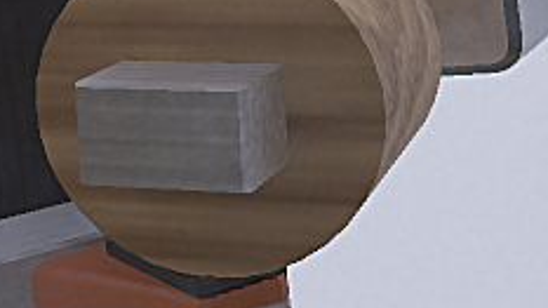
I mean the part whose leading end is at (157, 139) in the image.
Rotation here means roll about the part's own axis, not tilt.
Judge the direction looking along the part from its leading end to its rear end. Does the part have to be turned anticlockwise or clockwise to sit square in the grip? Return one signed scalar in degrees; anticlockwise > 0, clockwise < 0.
6
